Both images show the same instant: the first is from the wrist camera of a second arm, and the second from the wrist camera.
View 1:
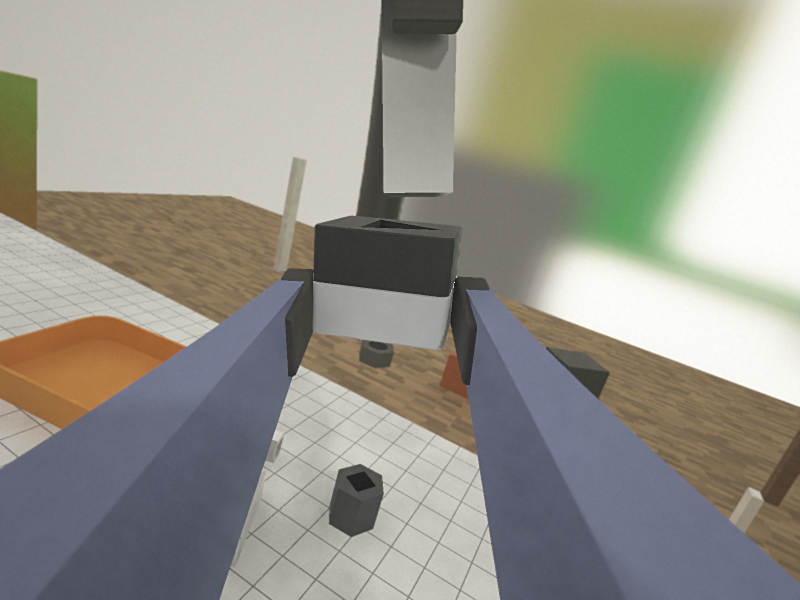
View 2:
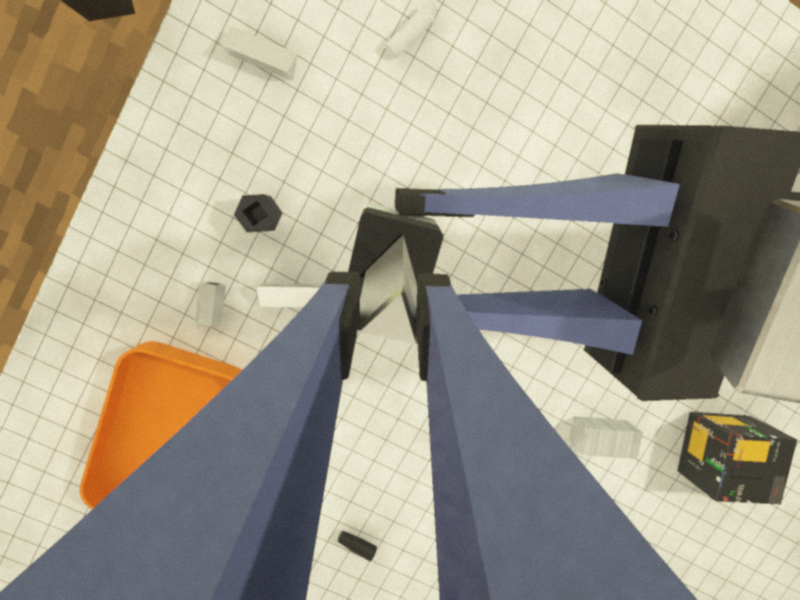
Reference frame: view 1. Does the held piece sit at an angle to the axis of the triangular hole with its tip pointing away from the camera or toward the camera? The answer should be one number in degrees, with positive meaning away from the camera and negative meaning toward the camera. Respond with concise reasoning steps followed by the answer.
If it were straight, the held piece would be seen about 87° from end-on
It's seen about 88° from end-on
Its back end leans 88 - 87 = 1° away from the camera, so its tip points toward the camera
=> -1
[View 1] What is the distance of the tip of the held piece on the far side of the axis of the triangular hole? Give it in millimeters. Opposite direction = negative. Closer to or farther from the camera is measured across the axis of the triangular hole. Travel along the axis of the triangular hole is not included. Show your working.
View 1: tip at (411, 196), triangular hole at (394, 225)
View 2: tip at (395, 262), triangular hole at (392, 267)
Let g be the gap along the axis, d the offset away from view 1's camera, and s the offset to the right in view 1
s ≈ 4.0 mm
In view 1 it looks 8.1 mm out along the axis: 0.99 g + 0.11 d = 8.1
In view 2 it looks 1.2 mm across the axis (right is positive): -1.0 d + 0.08 s = 1.2
Solving: g = 8.3 mm, d = -0.9 mm
=> -0.9
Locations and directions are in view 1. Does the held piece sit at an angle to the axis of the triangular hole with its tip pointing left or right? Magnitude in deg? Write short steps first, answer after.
Tip at (411, 196)
30 mm back along its center line: (412, 75)
If it were straight, that would be at (421, 75)
The difference has a component of 9.5 px left
At about 3.94 px/mm, that's 9.5 / 3.94 = 2.4 mm
Its back end leans asin(2.4 / 30) = 5° that way, so its tip points right
=> 5 deg right
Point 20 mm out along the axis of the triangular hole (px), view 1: (400, 149)
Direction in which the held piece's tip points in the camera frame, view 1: [0.00, 0.97, 0.25]
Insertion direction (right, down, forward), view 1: [-0.08, 0.96, 0.27]
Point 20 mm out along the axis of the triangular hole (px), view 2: (392, 282)
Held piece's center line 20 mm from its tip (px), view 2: (394, 282)
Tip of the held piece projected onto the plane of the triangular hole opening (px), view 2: (395, 257)
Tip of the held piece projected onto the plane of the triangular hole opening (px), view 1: (409, 226)
